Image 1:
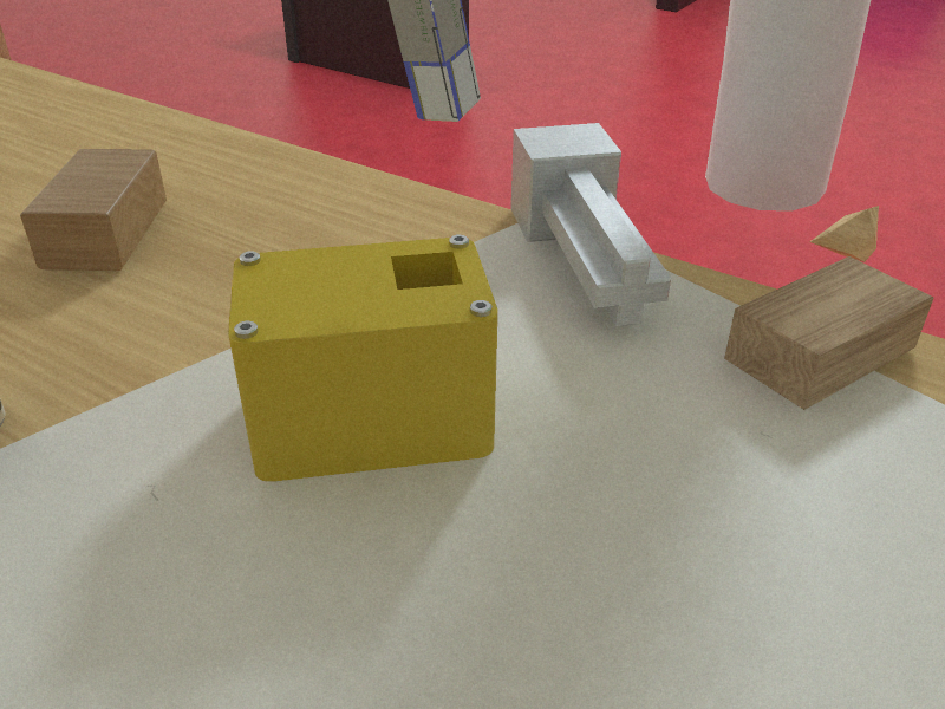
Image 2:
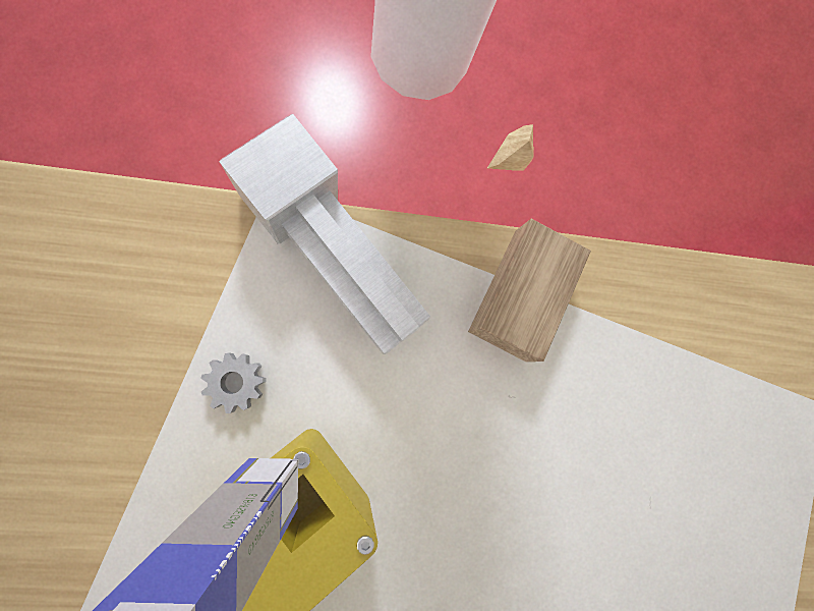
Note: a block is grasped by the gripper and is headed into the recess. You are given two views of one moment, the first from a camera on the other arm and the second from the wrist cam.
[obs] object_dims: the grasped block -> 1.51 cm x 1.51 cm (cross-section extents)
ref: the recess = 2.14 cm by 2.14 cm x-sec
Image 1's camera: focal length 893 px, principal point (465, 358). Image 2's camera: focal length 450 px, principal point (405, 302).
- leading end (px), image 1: (449, 110)
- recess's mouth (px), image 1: (426, 269)
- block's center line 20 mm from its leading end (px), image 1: (436, 50)
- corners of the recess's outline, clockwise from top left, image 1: (390, 256), (452, 251), (463, 283), (397, 289)
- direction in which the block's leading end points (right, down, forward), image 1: [0.20, 0.75, 0.63]
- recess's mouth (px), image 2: (297, 513)
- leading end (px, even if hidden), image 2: (274, 482)
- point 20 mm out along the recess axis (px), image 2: (291, 530)
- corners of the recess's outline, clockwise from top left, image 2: (259, 509), (303, 473), (334, 516), (291, 553)
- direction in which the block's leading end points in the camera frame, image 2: [0.01, 0.00, 1.00]
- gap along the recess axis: 46 mm
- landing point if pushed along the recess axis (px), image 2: (291, 454)
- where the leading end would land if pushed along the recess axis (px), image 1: (451, 238)
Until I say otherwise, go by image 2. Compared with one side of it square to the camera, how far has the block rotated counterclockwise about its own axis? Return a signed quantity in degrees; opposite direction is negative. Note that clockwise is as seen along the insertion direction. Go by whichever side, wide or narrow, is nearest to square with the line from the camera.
36
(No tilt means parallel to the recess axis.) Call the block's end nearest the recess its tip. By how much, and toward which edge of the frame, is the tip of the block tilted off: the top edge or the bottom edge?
9° toward the top edge
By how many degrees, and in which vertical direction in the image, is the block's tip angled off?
9° up
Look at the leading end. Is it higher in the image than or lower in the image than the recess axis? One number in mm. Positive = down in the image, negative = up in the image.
-23
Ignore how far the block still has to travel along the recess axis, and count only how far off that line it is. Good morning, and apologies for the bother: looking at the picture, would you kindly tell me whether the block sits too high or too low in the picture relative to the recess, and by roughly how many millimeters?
Too high, by 23 mm
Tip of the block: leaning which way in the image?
Right
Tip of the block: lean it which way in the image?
Left
